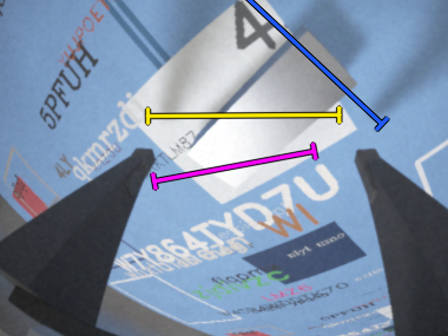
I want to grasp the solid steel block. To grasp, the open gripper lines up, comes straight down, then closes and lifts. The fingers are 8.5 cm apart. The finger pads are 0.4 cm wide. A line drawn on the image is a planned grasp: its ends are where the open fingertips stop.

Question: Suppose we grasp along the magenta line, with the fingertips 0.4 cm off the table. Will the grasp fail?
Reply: Yes.
